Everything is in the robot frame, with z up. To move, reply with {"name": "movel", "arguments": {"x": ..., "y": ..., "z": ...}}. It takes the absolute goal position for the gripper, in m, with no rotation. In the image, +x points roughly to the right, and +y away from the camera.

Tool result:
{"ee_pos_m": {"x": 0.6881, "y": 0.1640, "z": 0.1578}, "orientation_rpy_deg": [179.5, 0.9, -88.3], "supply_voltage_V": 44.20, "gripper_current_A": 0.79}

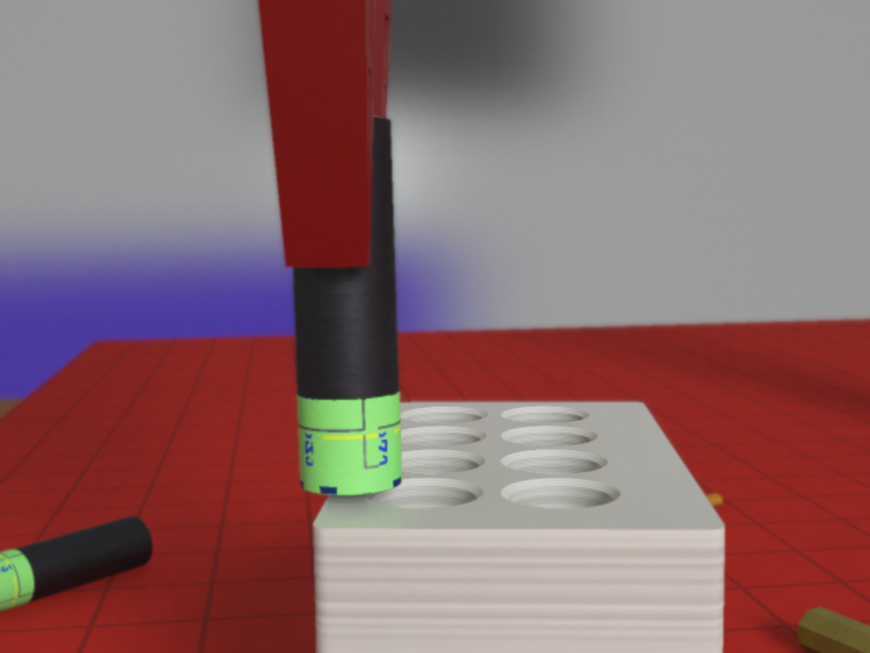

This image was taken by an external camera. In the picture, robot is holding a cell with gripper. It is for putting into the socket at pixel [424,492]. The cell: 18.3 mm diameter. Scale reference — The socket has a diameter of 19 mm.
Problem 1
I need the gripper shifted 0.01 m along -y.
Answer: {"name": "movel", "arguments": {"x": 0.6881, "y": 0.1540, "z": 0.1578}}
